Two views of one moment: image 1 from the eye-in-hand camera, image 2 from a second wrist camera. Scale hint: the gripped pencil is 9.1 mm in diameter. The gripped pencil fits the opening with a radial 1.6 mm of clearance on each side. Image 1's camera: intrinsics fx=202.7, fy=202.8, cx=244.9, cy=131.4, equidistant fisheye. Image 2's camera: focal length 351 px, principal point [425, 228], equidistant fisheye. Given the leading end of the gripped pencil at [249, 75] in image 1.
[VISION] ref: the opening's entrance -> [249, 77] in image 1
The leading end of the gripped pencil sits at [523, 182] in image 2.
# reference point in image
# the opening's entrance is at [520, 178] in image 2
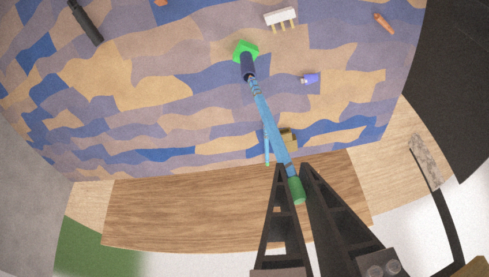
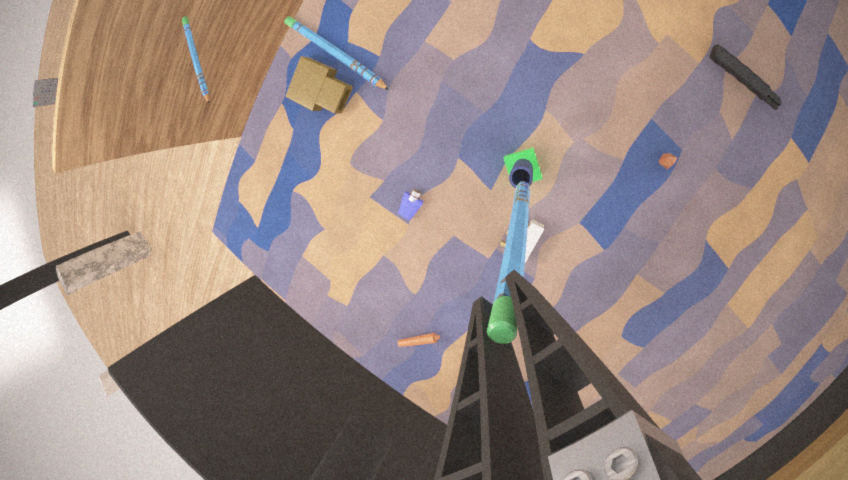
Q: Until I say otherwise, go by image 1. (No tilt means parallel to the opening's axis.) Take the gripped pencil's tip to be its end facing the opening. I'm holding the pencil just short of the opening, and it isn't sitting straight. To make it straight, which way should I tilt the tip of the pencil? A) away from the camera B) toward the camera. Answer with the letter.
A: B

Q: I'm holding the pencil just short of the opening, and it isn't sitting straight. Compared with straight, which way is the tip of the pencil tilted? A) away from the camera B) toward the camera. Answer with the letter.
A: A

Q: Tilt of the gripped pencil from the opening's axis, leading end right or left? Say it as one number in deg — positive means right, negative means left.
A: -7

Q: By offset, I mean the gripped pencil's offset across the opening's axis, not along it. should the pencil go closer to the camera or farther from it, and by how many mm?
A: farther from the camera, 3.2 mm

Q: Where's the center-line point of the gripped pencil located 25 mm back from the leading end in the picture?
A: [254, 86]

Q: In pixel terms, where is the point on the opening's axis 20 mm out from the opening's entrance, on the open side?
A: [250, 88]

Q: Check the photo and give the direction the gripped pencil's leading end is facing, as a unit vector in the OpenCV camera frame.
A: [-0.17, -0.66, 0.73]

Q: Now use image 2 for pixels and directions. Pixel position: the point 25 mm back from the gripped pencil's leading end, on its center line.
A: [522, 194]

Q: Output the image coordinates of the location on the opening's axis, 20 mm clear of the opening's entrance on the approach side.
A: [519, 183]

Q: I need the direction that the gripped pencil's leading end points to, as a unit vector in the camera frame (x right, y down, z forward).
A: [0.29, -0.42, 0.86]

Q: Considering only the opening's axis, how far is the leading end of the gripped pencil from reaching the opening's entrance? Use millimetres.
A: 0.2 mm

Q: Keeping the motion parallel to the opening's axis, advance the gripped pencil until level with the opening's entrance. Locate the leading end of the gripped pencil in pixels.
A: [523, 182]

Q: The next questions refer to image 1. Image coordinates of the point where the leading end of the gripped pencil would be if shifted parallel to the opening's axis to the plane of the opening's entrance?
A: [249, 75]

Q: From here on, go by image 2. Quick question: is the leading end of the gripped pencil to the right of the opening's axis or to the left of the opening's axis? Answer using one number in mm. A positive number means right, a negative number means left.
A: 2.1

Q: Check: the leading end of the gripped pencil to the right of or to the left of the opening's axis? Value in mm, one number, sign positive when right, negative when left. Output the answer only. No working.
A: 2.1
